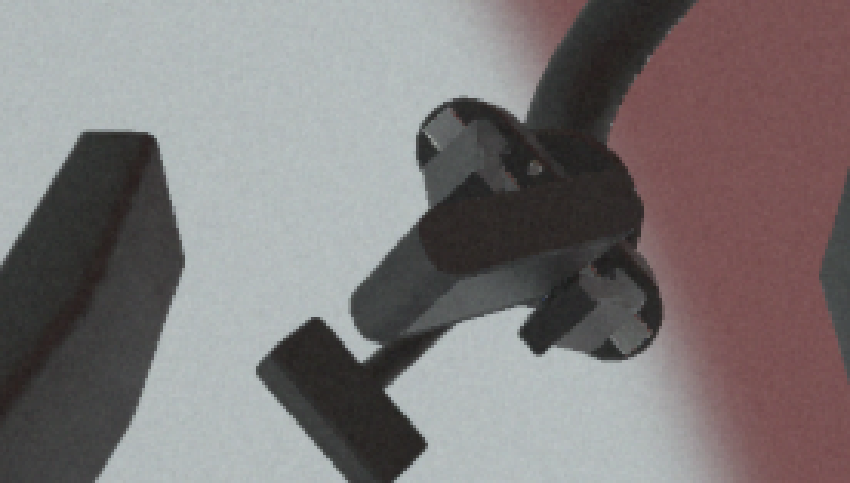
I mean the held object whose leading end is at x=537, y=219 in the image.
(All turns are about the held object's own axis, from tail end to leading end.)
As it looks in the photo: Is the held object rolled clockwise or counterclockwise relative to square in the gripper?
Clockwise
